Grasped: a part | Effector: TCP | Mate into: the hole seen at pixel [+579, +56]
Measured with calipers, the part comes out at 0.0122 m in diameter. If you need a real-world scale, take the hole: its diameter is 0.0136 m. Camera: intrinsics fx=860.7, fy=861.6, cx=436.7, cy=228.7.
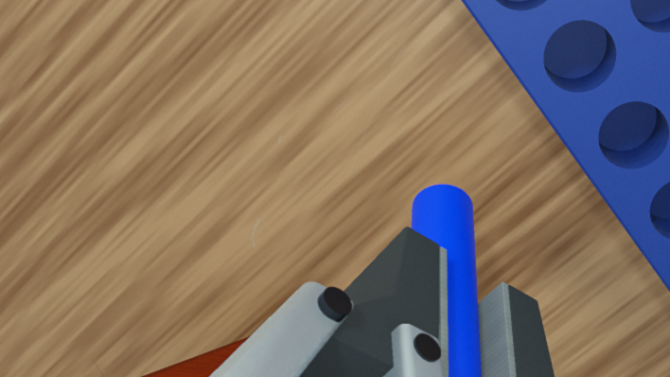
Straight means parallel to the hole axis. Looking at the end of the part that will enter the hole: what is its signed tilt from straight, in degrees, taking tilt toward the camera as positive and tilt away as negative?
18°
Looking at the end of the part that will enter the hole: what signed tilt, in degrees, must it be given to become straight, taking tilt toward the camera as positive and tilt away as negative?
-18°
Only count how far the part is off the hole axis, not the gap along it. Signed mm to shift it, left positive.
-30.6 mm
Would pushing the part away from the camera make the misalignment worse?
Yes
